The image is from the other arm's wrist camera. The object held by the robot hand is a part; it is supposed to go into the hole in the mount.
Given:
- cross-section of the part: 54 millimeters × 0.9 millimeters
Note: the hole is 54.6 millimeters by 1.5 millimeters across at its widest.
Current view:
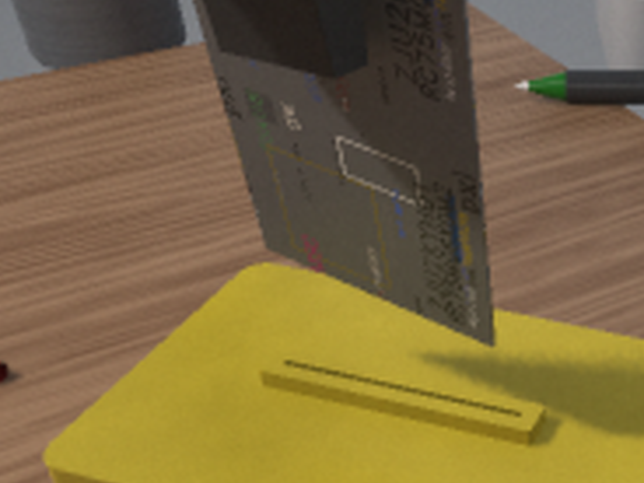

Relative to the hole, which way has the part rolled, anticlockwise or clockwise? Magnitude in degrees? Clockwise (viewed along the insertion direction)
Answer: 10.0° clockwise

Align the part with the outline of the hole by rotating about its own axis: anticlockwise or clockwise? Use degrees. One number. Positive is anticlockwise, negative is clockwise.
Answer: 10.0

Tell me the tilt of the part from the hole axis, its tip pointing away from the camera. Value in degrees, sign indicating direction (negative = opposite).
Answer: 11.1

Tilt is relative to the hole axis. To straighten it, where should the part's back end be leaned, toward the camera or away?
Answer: It should be leaned away from the camera.

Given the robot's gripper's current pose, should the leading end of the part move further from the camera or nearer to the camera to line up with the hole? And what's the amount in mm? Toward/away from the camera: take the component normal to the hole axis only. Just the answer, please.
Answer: 1.0 mm nearer

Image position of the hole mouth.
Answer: (400, 387)

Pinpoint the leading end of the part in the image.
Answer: (377, 296)

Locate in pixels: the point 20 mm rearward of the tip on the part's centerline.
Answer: (362, 219)

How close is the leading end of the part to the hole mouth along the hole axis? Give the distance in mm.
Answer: 22.8 mm

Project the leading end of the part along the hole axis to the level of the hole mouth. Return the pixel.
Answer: (392, 386)

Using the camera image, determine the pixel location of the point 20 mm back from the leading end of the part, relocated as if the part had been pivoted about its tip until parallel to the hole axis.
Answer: (363, 206)

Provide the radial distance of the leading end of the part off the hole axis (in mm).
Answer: 1.9
